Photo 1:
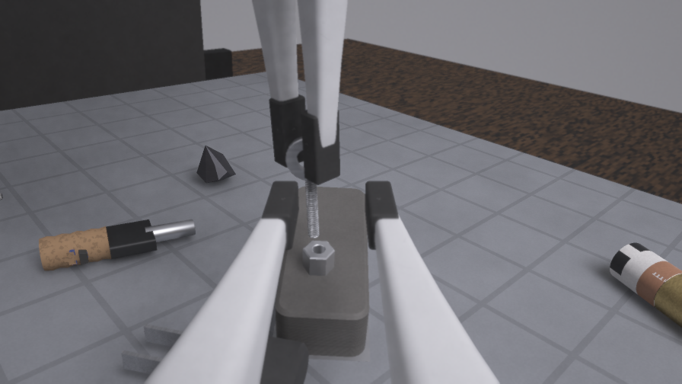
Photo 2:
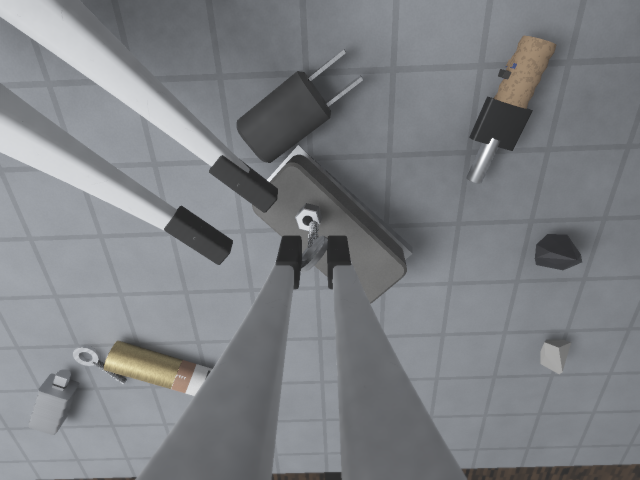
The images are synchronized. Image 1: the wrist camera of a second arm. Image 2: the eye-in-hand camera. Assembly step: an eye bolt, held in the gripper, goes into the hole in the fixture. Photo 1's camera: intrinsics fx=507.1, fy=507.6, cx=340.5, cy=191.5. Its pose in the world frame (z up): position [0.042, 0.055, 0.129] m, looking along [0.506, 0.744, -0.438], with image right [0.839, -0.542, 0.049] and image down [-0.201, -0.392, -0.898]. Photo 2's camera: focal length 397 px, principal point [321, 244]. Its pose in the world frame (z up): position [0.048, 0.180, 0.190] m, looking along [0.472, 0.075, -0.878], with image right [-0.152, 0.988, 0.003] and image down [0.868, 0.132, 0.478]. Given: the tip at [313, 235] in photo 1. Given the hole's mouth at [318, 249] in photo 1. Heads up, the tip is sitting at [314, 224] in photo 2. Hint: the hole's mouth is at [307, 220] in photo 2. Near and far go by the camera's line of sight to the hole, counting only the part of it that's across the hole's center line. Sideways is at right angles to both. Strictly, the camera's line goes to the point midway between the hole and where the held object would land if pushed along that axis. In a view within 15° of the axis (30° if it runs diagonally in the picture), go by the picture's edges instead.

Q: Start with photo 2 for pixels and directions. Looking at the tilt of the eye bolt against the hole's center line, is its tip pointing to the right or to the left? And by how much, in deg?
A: 6° left

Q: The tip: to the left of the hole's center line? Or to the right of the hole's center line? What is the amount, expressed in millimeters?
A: 3 mm right

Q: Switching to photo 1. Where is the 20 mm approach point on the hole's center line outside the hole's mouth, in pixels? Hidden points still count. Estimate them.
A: [320, 203]

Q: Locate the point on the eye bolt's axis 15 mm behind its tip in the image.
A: [311, 198]

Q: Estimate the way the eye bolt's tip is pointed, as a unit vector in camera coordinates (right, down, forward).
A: [0.02, 0.87, 0.50]

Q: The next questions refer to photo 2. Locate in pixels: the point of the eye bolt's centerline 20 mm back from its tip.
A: [313, 242]

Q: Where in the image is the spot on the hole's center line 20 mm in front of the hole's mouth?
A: [300, 237]

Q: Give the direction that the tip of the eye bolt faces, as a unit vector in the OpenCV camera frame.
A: [0.00, -0.39, 0.92]

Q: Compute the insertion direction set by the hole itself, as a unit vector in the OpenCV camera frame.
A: [0.10, -0.39, 0.92]

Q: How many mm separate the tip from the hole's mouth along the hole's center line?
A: 4 mm

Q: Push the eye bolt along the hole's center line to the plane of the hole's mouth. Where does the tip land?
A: [315, 221]

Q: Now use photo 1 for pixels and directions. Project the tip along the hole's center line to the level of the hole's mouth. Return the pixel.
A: [313, 244]
